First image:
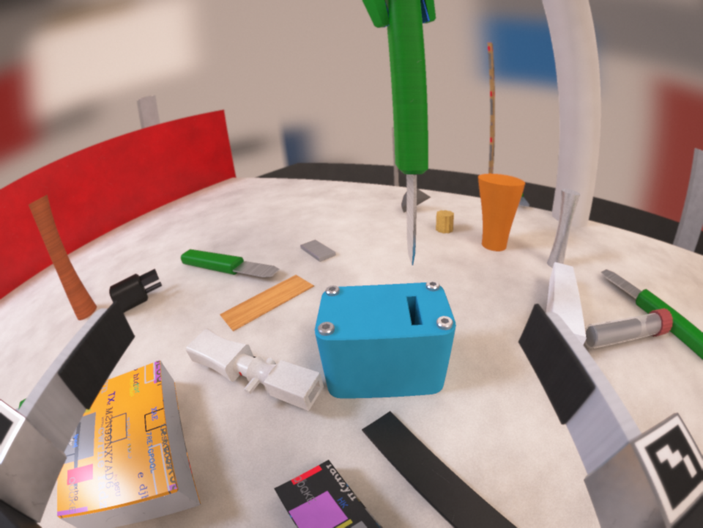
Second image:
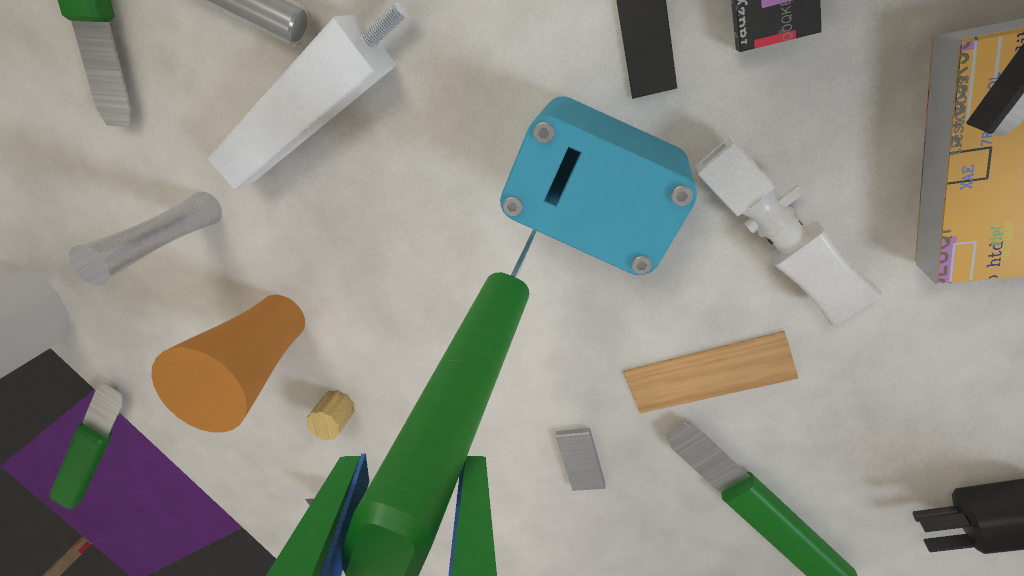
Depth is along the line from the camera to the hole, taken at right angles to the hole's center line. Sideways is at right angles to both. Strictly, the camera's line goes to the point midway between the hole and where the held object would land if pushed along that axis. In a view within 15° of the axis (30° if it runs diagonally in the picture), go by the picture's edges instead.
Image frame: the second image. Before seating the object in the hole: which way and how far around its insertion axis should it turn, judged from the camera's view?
clockwise 2°
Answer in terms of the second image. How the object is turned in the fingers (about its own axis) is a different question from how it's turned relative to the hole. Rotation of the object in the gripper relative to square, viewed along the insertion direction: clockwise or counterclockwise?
Clockwise
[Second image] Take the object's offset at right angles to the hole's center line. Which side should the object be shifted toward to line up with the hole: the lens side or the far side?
the lens side
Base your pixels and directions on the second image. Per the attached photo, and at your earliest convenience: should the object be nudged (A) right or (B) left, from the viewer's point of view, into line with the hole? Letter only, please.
A
